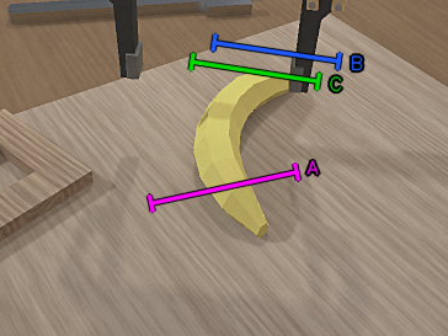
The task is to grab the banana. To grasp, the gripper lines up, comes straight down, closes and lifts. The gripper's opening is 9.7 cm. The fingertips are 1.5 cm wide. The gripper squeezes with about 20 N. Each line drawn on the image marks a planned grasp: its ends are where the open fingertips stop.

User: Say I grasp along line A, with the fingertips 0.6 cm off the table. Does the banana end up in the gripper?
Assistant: Yes.
